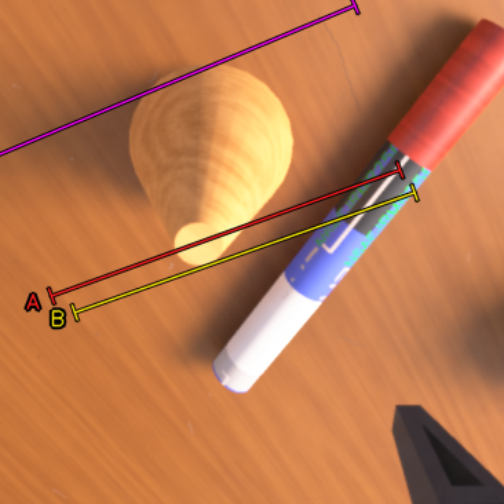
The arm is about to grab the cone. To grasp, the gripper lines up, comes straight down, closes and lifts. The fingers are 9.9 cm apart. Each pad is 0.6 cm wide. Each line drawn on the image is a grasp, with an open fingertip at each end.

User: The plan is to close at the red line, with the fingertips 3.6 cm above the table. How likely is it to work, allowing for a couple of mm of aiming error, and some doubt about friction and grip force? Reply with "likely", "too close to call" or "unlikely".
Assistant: unlikely
